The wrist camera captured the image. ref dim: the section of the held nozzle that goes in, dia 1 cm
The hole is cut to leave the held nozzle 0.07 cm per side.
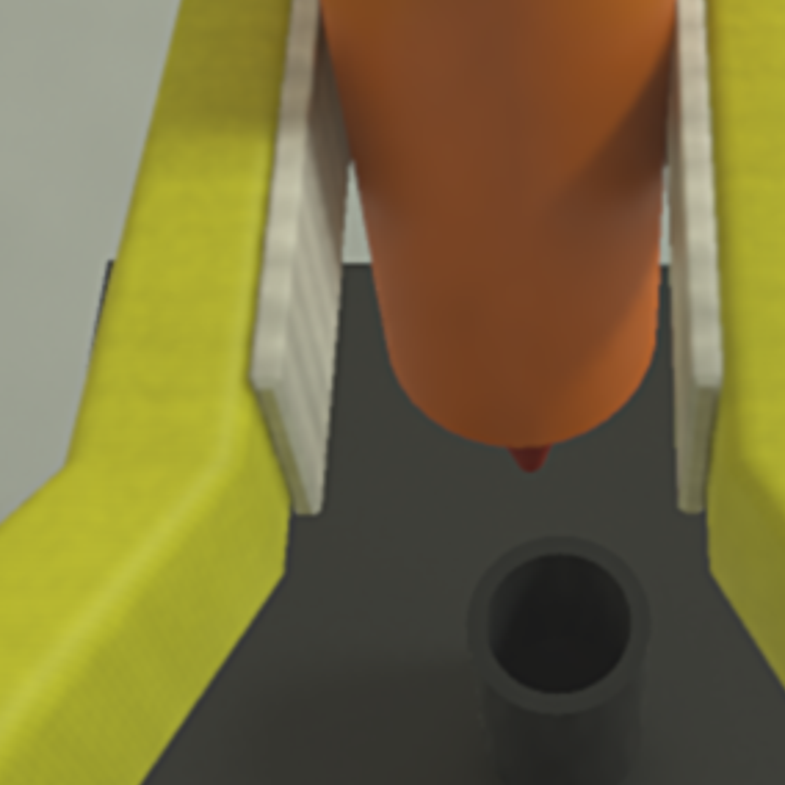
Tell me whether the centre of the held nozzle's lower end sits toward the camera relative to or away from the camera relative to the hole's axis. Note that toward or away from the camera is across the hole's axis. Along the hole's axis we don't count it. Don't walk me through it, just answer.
away

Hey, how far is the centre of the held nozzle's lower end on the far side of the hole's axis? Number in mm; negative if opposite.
7.0

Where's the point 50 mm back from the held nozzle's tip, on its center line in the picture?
[502, 29]

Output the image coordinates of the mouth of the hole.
[558, 622]

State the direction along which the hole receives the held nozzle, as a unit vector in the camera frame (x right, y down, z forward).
[-0.01, 0.56, 0.83]

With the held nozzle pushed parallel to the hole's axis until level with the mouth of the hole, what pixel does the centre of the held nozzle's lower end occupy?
[535, 540]

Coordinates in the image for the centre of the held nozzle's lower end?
[530, 459]

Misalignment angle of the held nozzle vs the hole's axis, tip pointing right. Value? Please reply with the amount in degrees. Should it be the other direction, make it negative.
0

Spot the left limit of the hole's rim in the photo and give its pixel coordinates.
[485, 627]

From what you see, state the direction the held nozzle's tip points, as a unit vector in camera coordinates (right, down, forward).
[-0.01, 0.56, 0.83]

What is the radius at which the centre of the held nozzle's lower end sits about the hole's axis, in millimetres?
7.1 mm
